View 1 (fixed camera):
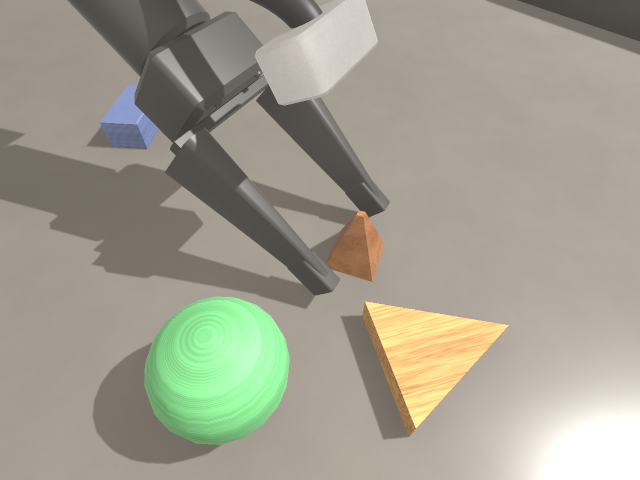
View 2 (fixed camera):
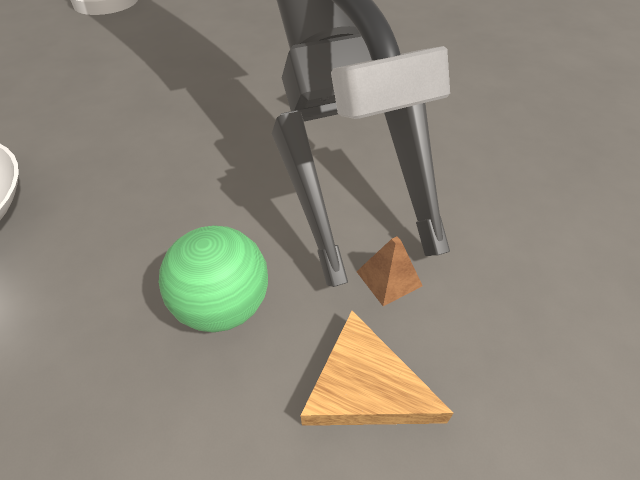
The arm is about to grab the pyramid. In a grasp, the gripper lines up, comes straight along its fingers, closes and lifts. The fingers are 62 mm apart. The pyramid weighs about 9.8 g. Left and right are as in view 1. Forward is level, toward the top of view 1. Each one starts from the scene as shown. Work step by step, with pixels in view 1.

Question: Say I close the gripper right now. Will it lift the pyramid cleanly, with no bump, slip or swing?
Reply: Open fingertips: (331, 281) and (375, 215)
Their height above the table: 12 mm
Way in: clear.
The fingers overlap it by 16 mm from their tips.
Width at the pads: 28 mm
Once gripped, the pads press on it about 20° from head-on.
Weight: about 9.8 g
Center of mass: (356, 244)
The pads can hold that.
Answer: Yes.

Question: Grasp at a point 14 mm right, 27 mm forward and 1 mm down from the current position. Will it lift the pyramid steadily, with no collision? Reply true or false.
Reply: Open fingertips: (352, 246) and (391, 189)
Their height above the table: 11 mm
Way in: a finger hits the pyramid at (347, 229).
Answer: false

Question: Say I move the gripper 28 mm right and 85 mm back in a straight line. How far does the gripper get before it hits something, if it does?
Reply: Path of the gripper's tip: (354, 245) to (419, 379)
Height above the table: 12 mm to 12 mm
After 21 mm, a finger hits the pyramid at (379, 239).
Answer: About 21 mm

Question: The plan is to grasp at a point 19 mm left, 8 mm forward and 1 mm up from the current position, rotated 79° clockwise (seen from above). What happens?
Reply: Open fingertips: (281, 223) and (371, 247)
Their height above the table: 12 mm
Way in: a finger hits the pyramid at (376, 231).
Answer: A finger hits the pyramid on the way in.

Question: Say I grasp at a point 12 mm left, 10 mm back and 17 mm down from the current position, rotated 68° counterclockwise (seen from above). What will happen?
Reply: Open fingertips: (307, 244) and (367, 306)
Their height above the table: -5 mm
Way in: a finger hits the ball at (209, 353).
Answer: A finger hits the ball on the way in.
